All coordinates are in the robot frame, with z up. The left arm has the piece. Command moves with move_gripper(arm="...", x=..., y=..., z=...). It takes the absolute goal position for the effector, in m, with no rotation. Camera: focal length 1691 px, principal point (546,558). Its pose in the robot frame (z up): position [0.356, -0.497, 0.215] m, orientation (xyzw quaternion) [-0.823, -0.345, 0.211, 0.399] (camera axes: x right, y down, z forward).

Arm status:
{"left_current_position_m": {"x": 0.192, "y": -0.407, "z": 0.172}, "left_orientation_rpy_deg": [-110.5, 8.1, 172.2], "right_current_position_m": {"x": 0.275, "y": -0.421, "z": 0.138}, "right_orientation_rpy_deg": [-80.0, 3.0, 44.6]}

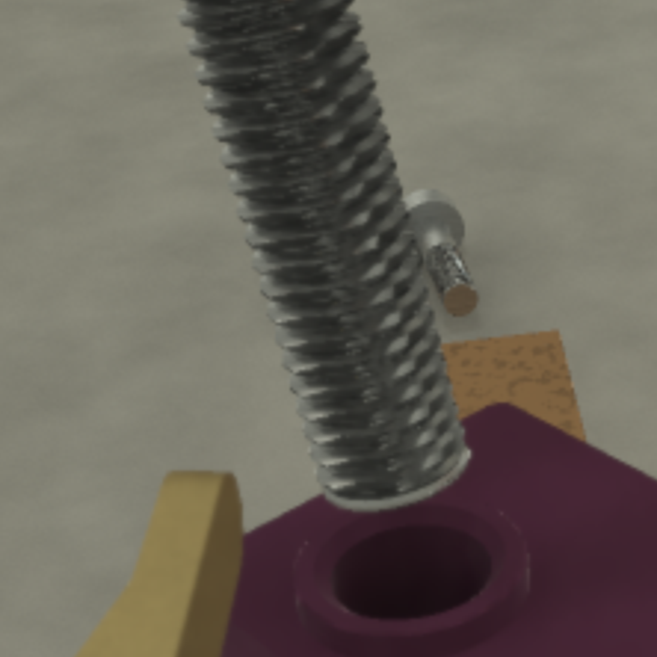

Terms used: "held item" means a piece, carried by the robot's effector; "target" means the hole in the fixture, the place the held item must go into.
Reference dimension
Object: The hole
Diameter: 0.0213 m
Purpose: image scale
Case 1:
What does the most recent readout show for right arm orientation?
[-80.0, 3.0, 44.6]
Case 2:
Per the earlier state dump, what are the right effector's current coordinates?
{"x": 0.275, "y": -0.421, "z": 0.138}
